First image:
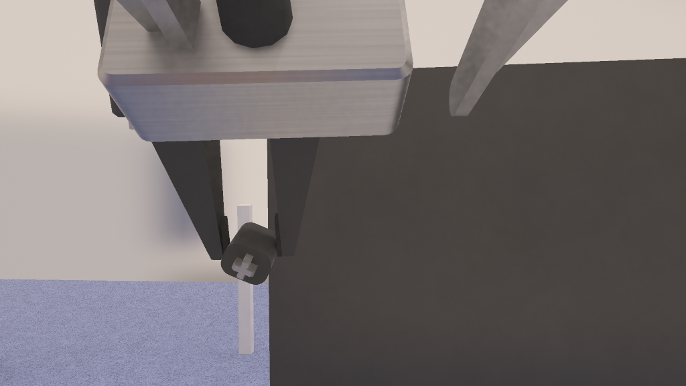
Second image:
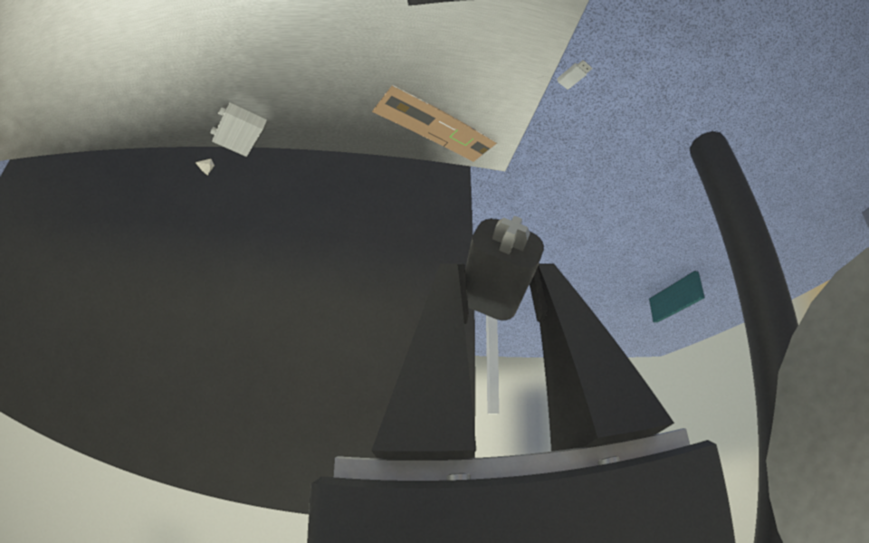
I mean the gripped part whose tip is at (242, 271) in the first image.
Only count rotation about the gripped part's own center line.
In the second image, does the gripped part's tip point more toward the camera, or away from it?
Toward
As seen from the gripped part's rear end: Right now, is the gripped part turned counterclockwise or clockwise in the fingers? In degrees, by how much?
Counterclockwise, 26 degrees
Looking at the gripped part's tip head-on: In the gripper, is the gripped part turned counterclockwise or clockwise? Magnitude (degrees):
Clockwise, 26 degrees
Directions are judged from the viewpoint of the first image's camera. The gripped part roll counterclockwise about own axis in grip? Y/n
No
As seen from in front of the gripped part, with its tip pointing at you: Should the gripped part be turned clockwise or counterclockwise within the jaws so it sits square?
Counterclockwise
